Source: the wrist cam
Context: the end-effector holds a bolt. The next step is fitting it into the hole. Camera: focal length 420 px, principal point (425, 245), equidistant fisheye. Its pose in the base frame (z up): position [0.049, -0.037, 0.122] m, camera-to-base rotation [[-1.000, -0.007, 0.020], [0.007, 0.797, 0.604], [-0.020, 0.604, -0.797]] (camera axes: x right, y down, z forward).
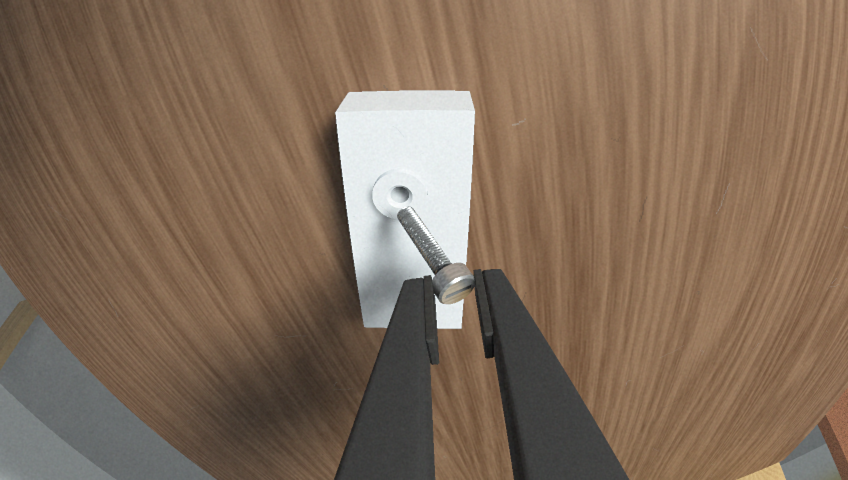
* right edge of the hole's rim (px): (408, 198)
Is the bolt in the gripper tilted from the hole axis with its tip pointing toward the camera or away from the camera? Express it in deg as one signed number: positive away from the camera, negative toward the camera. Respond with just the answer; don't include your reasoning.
-7.4
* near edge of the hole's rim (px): (400, 188)
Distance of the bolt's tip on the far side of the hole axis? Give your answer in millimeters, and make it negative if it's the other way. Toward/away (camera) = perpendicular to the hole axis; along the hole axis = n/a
-1.1
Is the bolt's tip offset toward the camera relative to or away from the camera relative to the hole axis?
toward
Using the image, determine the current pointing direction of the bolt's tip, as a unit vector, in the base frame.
[0.47, -0.18, -0.86]
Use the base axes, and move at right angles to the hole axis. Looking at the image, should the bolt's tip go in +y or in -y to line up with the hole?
+y
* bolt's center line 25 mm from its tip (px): (452, 282)
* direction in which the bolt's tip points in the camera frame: [-0.45, -0.67, 0.59]
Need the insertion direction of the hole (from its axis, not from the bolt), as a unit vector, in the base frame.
[0.00, 0.00, -1.00]
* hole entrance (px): (399, 196)
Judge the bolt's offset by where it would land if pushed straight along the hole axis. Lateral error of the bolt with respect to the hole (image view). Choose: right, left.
Right
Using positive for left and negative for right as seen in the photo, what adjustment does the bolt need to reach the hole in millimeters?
+2.1 mm
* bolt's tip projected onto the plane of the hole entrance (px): (407, 194)
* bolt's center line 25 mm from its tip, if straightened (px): (398, 277)
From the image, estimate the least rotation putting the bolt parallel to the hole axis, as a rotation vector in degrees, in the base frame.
[11, 28, 0]
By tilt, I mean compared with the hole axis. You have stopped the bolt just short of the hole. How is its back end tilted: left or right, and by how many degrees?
Right, 29.4°
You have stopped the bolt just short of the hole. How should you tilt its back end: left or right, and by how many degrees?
Left, 29.4°
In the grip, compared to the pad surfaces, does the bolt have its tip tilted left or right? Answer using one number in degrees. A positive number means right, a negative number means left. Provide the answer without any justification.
-23.8
